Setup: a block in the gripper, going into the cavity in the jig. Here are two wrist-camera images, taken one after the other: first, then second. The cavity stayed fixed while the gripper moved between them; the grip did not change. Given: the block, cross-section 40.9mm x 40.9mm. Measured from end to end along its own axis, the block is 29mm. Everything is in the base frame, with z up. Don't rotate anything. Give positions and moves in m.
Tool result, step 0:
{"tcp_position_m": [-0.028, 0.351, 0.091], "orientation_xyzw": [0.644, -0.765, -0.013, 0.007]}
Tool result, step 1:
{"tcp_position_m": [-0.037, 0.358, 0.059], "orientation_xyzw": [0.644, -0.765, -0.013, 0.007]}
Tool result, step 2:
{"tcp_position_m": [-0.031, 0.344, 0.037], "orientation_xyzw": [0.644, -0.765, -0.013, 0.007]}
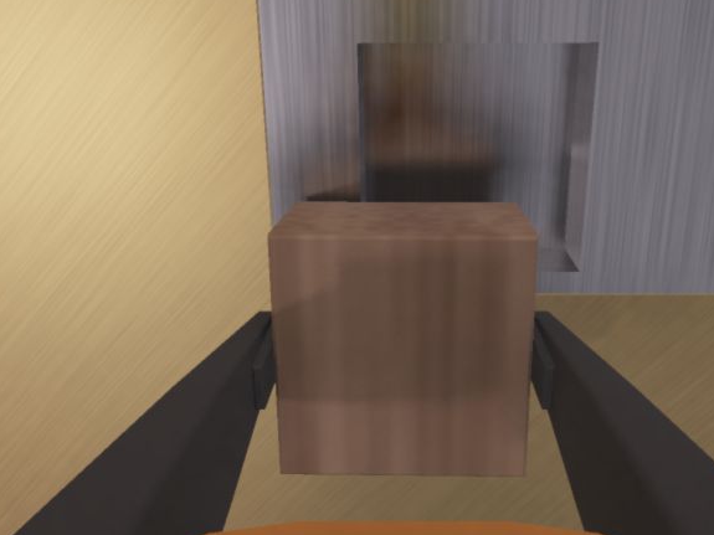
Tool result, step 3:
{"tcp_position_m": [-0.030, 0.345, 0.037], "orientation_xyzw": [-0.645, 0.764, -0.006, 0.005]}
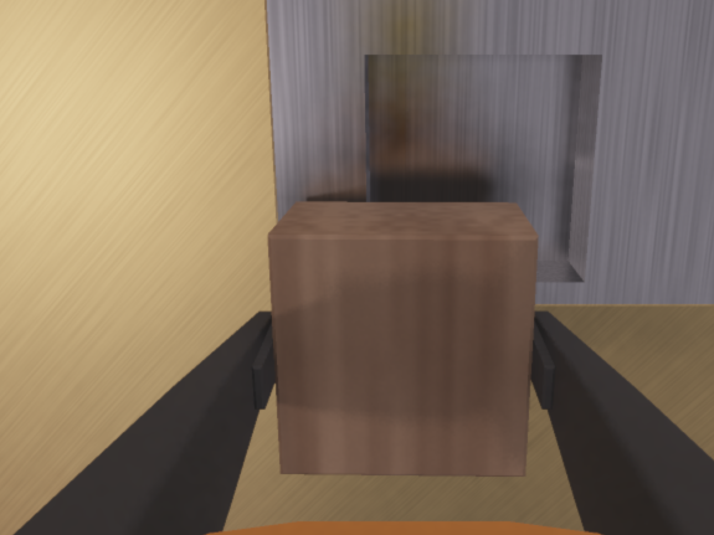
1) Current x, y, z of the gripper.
[-0.030, 0.345, 0.037]
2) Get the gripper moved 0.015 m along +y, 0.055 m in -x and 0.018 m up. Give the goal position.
[-0.085, 0.360, 0.055]
